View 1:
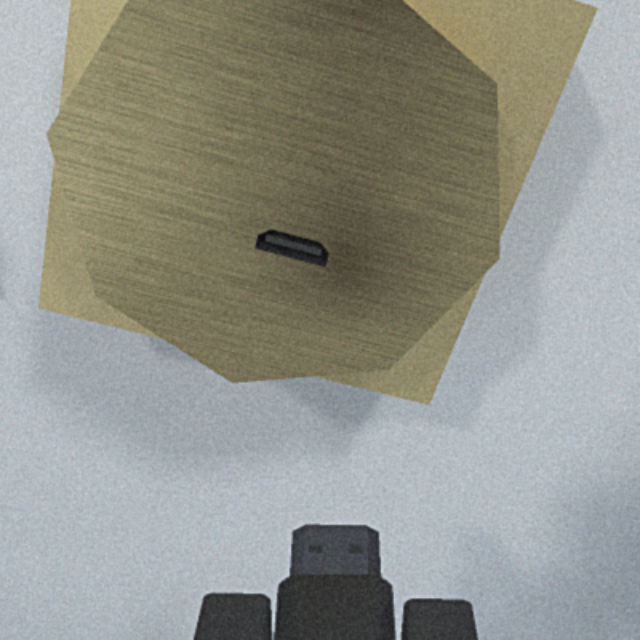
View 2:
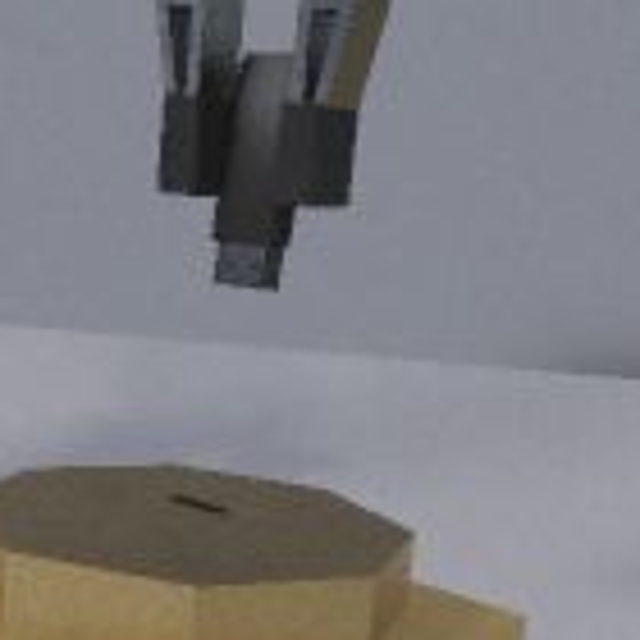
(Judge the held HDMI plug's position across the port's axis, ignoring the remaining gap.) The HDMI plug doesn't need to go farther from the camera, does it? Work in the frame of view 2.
No, it doesn't.

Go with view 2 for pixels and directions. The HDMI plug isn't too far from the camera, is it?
Yes, it is.

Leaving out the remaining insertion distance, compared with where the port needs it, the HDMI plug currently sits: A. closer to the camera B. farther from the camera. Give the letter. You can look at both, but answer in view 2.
B

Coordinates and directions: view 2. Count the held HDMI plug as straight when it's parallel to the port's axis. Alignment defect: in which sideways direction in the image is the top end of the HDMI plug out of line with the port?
Right

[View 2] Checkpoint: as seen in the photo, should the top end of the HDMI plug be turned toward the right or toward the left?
left

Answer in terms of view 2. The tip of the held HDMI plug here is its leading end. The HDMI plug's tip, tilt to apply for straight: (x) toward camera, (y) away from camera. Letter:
y

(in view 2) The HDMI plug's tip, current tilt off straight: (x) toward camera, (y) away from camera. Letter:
x

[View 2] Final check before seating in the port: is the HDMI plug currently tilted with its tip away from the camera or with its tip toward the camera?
It is tilted with its tip 10° toward the camera.

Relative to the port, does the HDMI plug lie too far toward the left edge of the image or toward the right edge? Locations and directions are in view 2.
It lies too far toward the right edge.
